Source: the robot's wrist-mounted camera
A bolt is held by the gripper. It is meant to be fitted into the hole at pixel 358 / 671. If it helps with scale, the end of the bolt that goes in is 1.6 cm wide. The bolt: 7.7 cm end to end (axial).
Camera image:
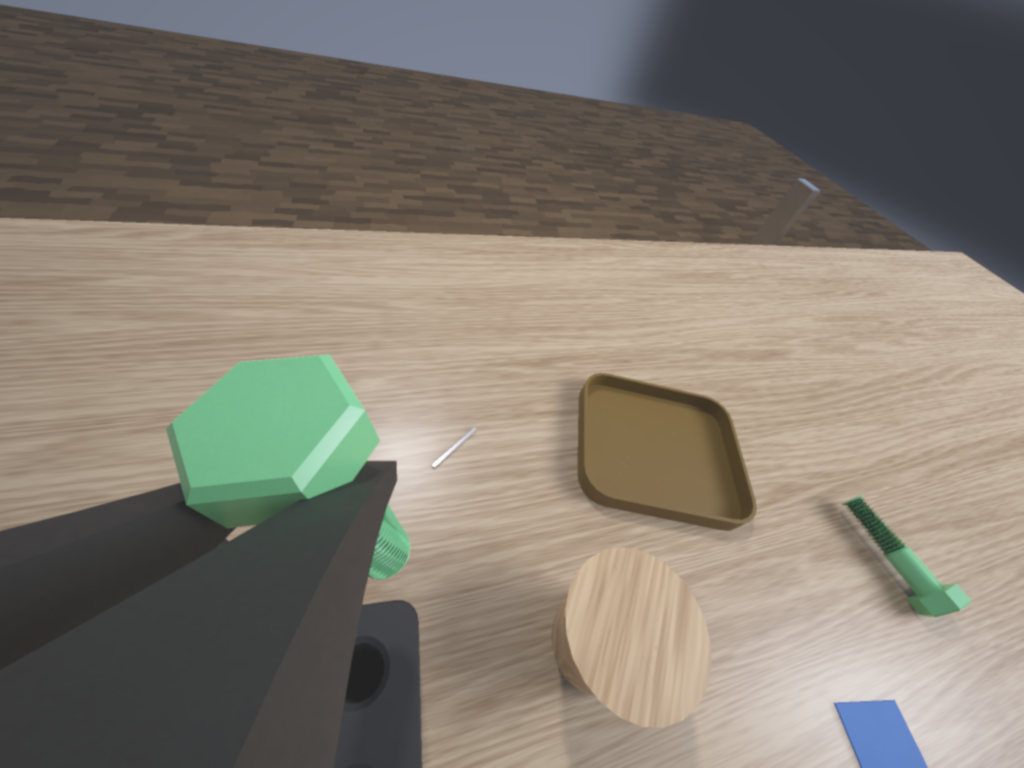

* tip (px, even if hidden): (385, 552)
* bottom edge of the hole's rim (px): (351, 703)
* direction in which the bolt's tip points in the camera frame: [-0.02, 0.61, 0.79]
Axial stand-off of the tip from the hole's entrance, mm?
Can't tell exactly from nearly end-on: about 37 to 56 mm. A look from the side would settle it.
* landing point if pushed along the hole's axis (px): (391, 583)
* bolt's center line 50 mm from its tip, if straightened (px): (371, 484)
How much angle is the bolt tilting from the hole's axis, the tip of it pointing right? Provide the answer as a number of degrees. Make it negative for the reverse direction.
10
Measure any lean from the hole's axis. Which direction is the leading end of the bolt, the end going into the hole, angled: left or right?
right
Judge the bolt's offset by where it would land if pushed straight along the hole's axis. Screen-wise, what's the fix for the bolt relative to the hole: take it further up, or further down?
Take it further down on the screen.
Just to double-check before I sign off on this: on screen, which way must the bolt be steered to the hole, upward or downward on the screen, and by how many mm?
Downward, 28 mm
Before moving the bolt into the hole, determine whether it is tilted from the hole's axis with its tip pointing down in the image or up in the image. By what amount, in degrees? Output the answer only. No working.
up, 1°
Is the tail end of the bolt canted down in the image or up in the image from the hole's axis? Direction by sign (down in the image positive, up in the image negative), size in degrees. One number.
1
